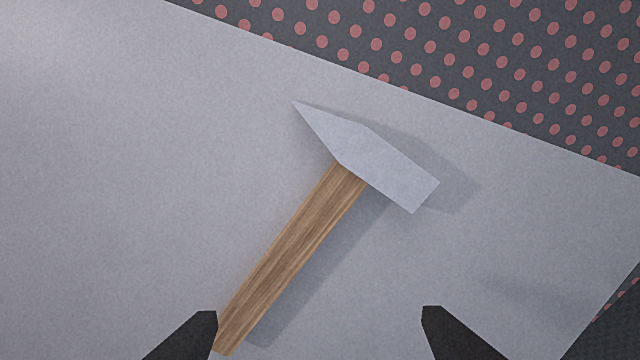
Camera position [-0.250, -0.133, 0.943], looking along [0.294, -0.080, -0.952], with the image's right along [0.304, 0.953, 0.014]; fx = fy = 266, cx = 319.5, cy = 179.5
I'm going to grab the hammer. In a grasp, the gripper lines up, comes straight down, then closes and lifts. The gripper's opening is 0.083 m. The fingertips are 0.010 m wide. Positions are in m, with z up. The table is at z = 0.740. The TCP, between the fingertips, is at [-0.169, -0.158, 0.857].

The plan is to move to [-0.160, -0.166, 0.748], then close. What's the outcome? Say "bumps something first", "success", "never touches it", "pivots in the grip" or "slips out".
pivots in the grip

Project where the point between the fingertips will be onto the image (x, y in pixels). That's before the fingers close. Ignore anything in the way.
[311, 219]

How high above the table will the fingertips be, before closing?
0.008 m

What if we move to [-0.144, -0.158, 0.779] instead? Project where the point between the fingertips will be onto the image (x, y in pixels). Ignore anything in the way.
[329, 256]

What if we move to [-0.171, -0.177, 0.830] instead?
[282, 280]

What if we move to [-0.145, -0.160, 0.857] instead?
[332, 358]

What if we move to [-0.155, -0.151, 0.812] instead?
[337, 269]

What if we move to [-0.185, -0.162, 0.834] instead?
[300, 253]

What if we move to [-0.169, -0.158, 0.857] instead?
[319, 315]

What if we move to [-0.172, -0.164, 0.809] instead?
[307, 249]

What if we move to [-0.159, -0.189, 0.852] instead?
[258, 342]
